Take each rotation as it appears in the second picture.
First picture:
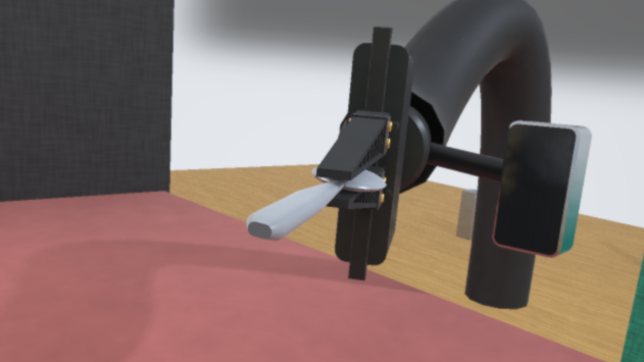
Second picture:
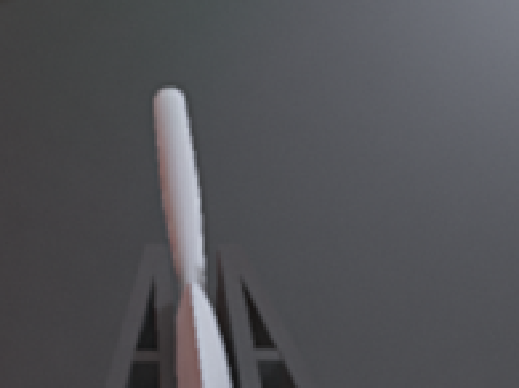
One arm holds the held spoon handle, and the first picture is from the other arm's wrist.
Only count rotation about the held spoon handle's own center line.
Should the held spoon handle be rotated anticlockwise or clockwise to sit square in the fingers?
Clockwise

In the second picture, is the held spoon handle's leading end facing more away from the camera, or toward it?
Away
